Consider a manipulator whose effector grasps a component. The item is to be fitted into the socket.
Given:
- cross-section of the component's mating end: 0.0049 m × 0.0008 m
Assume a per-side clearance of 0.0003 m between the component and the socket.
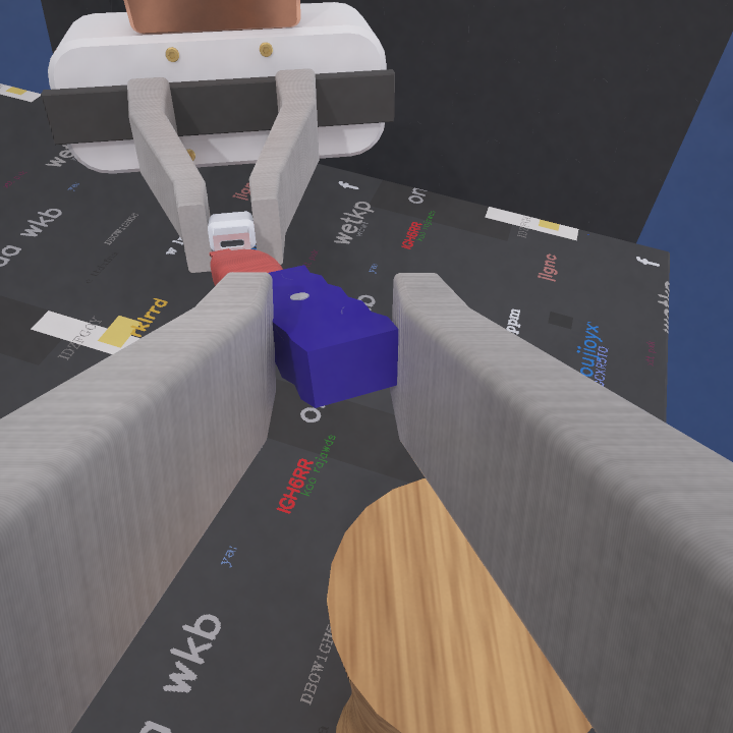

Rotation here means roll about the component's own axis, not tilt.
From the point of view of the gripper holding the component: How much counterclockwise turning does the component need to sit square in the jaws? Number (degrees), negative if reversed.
-7.4
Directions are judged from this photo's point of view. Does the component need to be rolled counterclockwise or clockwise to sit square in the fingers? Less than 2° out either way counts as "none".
clockwise
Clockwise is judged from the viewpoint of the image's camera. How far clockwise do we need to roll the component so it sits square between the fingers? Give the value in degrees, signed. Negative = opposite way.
7.4
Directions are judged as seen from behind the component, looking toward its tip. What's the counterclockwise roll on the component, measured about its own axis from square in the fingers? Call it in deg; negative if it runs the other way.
7.4
